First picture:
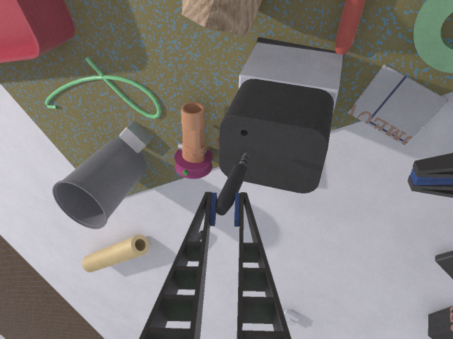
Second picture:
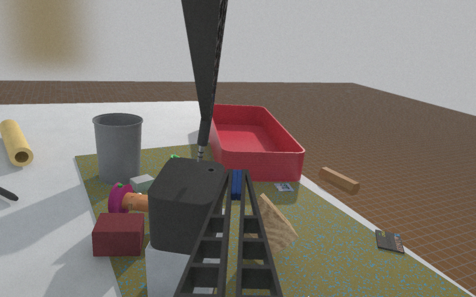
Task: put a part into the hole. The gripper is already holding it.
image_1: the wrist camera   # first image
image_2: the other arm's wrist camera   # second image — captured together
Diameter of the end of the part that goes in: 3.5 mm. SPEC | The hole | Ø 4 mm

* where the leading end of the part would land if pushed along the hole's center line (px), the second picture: [199, 171]
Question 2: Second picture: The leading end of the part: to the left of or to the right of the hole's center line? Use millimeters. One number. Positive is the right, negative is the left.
-8.2
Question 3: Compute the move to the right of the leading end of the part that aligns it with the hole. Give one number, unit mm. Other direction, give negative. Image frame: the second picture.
8.2
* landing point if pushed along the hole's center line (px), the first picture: [250, 146]
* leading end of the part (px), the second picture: [199, 161]
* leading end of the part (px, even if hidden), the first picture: [247, 155]
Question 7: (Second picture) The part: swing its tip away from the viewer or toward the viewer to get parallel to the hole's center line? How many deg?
0.8° toward
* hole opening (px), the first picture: [244, 133]
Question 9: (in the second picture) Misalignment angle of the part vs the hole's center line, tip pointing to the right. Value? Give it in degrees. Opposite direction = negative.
-6.7
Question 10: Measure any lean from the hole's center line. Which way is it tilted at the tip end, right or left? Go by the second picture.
left
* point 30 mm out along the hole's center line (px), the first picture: [228, 170]
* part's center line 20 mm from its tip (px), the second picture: [203, 135]
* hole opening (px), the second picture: [210, 170]
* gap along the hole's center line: 7.5 mm
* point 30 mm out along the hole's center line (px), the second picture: [212, 131]
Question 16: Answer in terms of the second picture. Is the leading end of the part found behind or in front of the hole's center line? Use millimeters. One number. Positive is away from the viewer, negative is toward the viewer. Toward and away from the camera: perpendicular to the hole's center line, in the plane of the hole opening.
-2.3
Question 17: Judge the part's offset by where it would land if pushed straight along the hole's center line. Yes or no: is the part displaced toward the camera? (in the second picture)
Yes
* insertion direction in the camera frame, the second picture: [-0.07, 0.89, 0.45]
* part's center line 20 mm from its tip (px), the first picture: [237, 176]
